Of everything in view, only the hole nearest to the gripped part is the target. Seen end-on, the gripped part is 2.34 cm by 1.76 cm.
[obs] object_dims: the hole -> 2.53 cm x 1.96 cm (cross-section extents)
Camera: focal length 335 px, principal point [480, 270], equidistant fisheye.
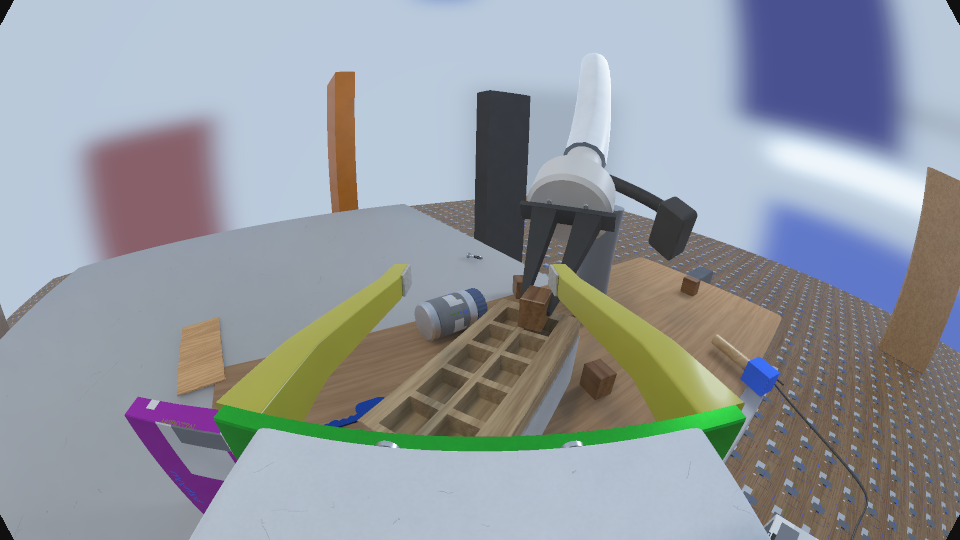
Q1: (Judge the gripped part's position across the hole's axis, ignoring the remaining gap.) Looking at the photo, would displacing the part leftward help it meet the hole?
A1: No

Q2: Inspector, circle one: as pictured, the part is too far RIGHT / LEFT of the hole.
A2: Left

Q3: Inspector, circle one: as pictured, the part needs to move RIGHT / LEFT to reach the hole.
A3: Right
